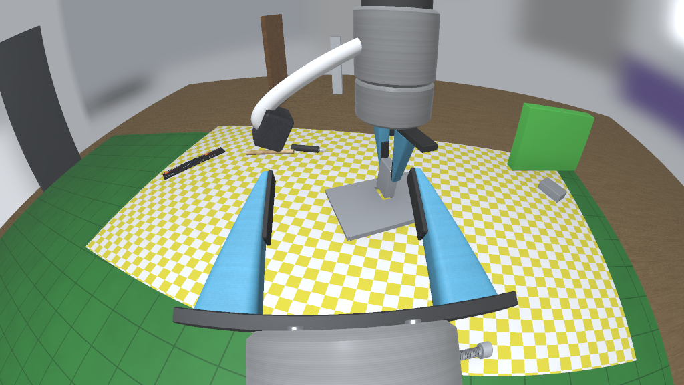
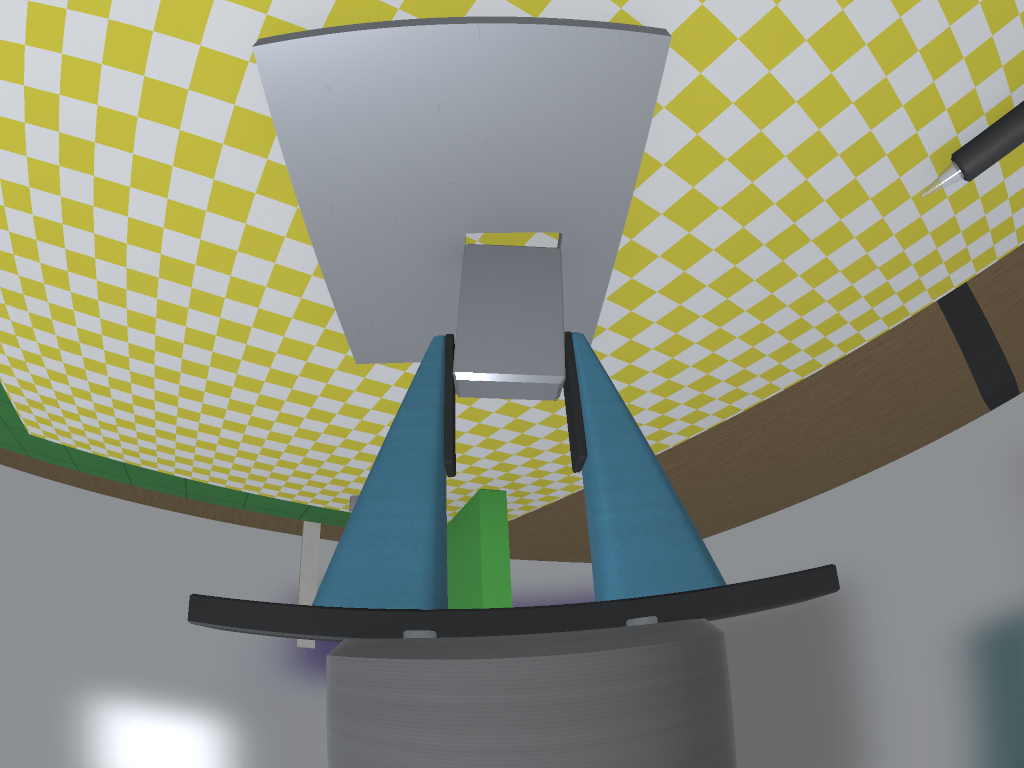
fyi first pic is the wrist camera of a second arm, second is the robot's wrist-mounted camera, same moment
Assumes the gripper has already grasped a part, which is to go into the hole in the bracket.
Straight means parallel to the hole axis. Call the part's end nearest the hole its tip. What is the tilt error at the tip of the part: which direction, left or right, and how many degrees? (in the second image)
Right, 5°
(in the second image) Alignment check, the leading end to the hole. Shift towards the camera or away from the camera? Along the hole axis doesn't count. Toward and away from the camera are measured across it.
towards
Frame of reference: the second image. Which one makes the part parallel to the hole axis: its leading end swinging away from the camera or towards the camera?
away
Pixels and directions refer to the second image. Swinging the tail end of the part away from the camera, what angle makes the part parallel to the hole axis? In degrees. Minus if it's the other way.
-4
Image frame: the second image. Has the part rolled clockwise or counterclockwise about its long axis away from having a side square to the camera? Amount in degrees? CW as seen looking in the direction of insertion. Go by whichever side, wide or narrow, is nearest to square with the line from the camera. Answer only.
clockwise, 1°
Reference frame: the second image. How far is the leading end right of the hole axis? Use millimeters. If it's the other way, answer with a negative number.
-0.4
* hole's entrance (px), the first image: (383, 192)
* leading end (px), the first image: (384, 191)
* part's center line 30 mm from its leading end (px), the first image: (389, 169)
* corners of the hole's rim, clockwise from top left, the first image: (374, 187), (383, 185), (392, 197), (383, 199)
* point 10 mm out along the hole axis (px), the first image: (383, 185)
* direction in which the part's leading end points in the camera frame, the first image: [-0.07, 0.76, 0.64]
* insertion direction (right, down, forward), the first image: [0.03, 0.79, 0.61]
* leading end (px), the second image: (512, 257)
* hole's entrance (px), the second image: (513, 249)
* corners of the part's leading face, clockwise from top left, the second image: (467, 243), (557, 246), (553, 270), (469, 267)
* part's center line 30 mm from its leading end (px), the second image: (509, 360)
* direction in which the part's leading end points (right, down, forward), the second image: [0.03, -0.90, 0.44]
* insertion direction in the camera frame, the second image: [-0.05, -0.86, 0.51]
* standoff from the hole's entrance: 1.3 mm
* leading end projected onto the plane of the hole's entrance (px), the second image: (511, 253)
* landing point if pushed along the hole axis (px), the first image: (384, 192)
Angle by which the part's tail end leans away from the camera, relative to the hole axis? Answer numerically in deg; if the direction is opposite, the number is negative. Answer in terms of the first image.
-1
